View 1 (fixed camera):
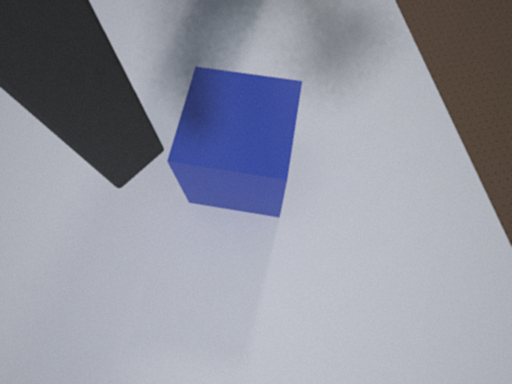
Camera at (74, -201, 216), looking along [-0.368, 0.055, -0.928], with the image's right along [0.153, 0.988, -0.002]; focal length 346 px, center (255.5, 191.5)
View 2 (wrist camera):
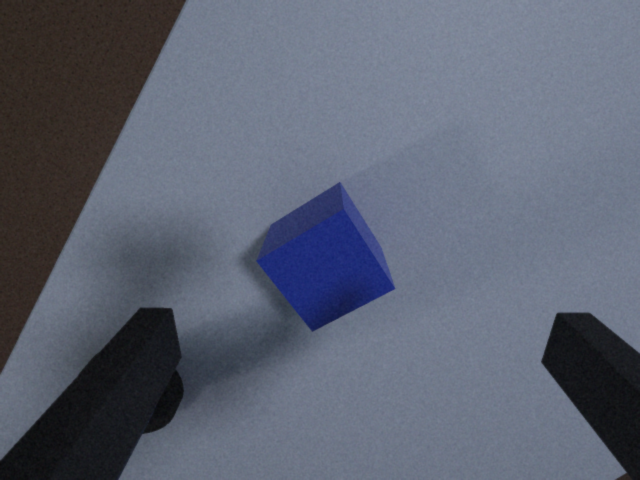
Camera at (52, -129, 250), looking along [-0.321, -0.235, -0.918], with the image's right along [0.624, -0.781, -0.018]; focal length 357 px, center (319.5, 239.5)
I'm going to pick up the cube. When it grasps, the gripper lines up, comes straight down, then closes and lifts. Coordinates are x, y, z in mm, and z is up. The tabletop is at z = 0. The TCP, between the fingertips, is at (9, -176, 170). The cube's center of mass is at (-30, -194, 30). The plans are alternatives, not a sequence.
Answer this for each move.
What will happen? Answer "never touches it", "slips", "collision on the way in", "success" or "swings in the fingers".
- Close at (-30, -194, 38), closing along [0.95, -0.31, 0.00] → success
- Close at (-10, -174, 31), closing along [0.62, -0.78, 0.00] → slips
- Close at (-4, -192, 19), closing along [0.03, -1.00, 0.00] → success
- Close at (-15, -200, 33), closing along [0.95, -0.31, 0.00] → success
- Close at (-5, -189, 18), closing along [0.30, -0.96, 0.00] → slips
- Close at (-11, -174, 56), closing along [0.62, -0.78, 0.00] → slips
